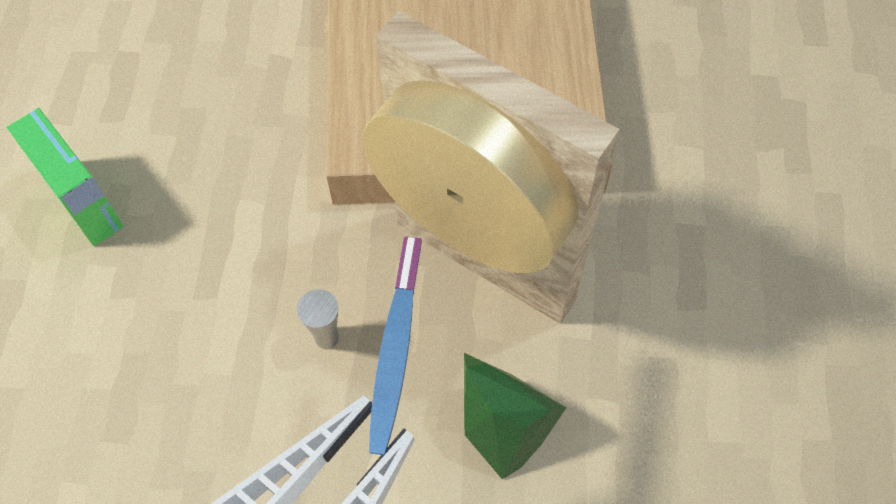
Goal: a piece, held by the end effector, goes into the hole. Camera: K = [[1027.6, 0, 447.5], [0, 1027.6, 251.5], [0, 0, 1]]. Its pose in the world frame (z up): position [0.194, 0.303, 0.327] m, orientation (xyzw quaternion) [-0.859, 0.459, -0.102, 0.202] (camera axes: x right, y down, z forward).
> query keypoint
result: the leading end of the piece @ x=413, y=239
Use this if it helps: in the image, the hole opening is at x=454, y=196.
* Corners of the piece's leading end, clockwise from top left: x=404, y=236, x=421, y=238, x=421, y=243, x=405, y=241
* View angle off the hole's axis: 66°
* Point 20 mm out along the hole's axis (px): x=424, y=236
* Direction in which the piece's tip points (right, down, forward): [0.14, -0.91, 0.39]
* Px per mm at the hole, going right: 2.7
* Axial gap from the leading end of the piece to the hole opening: 25.9 mm
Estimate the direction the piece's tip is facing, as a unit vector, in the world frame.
[0.90, 0.43, 0.05]
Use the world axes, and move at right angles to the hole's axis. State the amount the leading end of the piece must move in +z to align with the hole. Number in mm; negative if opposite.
-7.0
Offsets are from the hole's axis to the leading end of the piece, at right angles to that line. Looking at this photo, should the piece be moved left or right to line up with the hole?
It should be moved right.
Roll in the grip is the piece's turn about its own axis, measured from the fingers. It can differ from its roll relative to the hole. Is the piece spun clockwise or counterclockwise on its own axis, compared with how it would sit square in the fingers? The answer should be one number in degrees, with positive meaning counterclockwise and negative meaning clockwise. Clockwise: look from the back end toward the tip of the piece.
0
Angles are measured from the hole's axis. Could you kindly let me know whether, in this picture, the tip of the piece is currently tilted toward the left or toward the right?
The tip is tilted toward the left.
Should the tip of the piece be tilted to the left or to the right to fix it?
The tip should be tilted to the right.
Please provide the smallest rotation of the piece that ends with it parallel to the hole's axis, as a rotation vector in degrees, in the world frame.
[0, 3, -26]
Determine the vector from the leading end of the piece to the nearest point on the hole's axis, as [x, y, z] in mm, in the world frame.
[0.0, -0.2, -7.0]
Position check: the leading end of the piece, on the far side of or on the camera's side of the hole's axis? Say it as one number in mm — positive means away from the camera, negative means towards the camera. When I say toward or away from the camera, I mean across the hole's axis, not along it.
-6.6
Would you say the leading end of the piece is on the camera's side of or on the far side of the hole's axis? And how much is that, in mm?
Camera's side, 6.6 mm
